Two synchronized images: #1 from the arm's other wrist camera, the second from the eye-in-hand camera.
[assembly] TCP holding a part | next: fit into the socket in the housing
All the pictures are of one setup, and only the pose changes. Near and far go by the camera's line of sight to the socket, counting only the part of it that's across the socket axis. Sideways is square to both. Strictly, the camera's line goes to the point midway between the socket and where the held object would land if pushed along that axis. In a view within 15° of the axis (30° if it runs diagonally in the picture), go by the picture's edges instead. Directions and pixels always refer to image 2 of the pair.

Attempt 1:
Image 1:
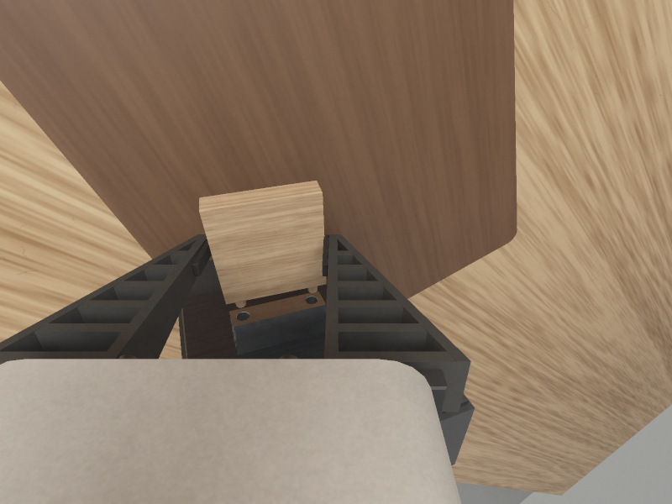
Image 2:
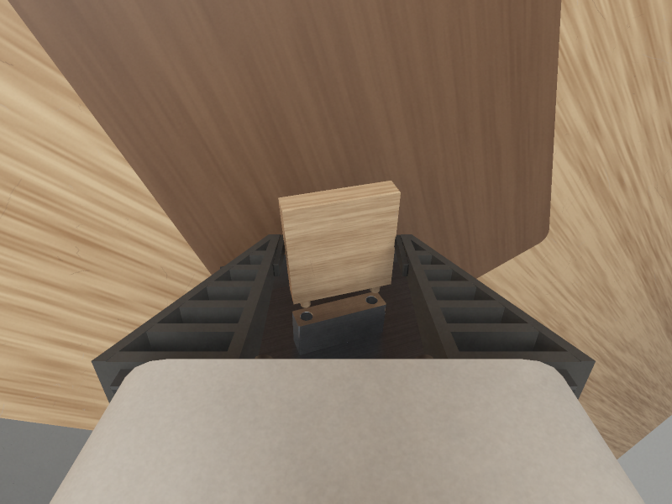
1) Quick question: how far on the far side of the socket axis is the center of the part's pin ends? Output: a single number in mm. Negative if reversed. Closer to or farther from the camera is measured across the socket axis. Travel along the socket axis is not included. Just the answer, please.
0

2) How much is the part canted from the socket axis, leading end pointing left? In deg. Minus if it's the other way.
-2
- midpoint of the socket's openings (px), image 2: [340, 307]
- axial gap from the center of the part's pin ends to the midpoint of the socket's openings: 6 mm

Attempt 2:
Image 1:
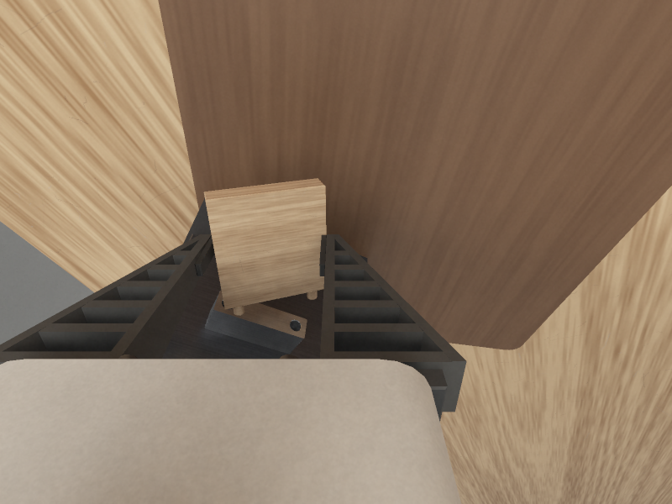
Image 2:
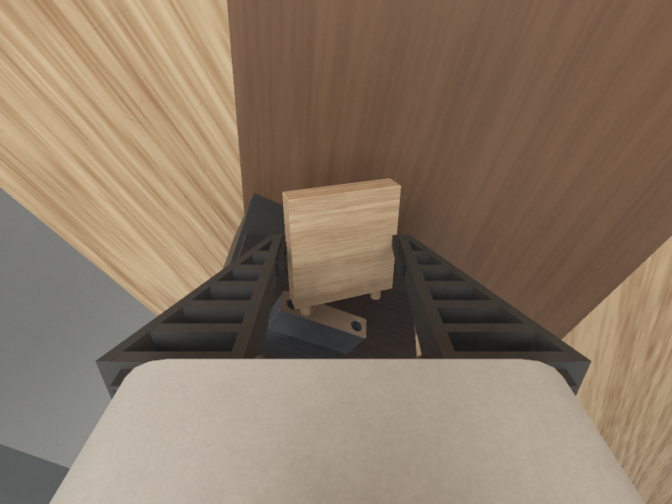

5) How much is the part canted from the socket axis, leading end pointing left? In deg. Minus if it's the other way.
-33
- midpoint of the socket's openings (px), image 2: [325, 314]
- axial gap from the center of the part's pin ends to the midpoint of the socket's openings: 11 mm

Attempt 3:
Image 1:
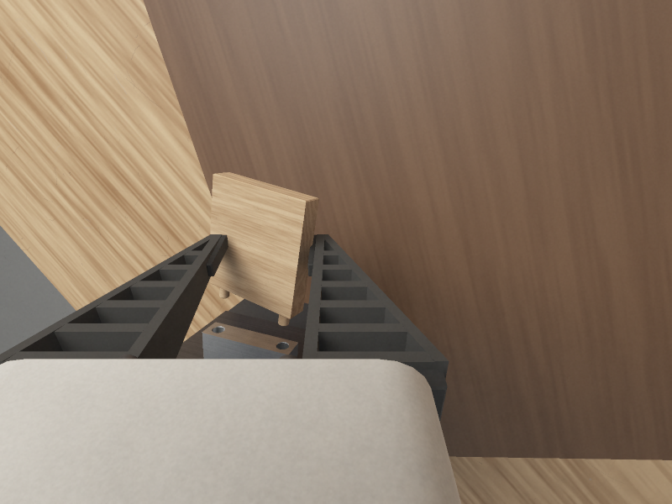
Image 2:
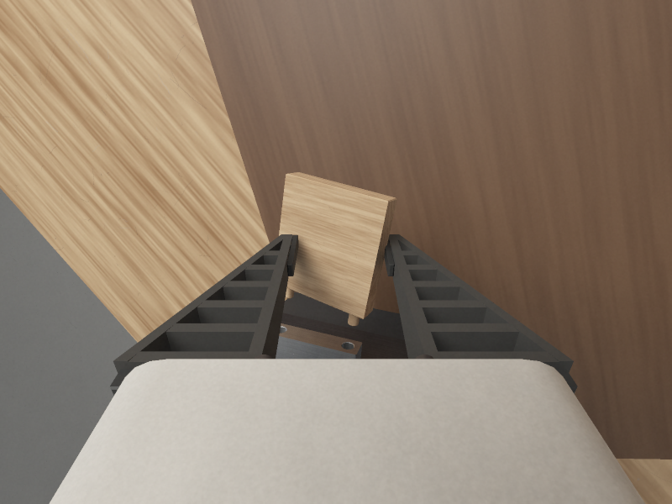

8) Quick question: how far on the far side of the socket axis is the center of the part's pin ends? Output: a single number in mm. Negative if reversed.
-3

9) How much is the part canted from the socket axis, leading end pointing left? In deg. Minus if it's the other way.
5
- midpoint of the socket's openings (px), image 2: [313, 337]
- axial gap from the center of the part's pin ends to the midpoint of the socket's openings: 16 mm
